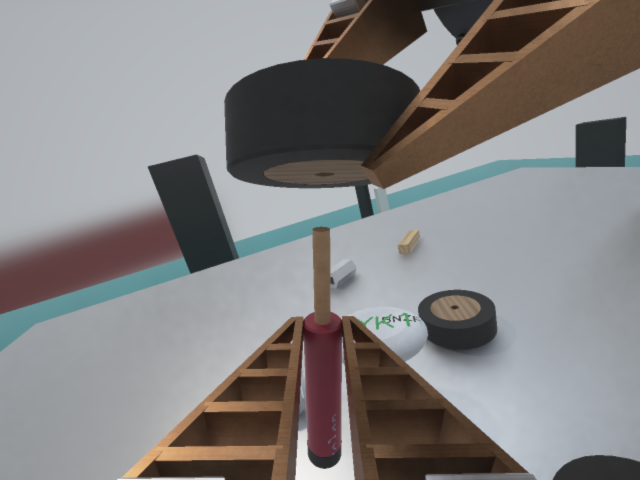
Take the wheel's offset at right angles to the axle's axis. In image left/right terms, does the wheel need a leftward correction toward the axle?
Yes
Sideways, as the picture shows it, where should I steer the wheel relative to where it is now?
Further left
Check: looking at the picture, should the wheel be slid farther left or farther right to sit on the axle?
Farther left
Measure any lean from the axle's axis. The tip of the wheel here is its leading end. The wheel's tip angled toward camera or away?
toward
